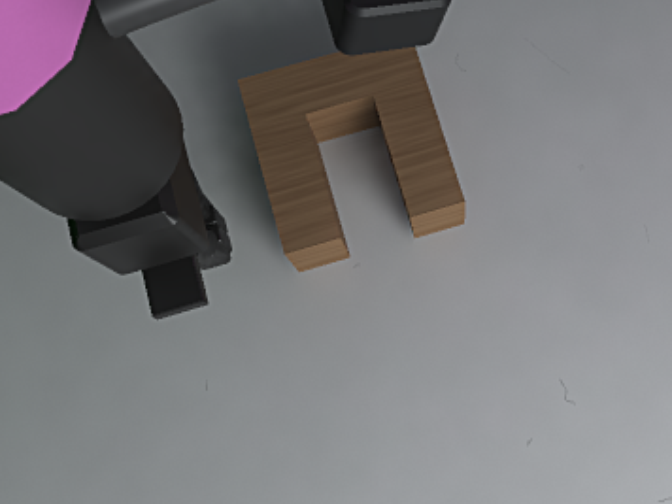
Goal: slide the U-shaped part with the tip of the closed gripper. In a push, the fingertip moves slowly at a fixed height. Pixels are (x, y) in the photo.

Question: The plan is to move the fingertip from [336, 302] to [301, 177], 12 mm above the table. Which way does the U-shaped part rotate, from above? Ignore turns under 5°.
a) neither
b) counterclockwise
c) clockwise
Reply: c
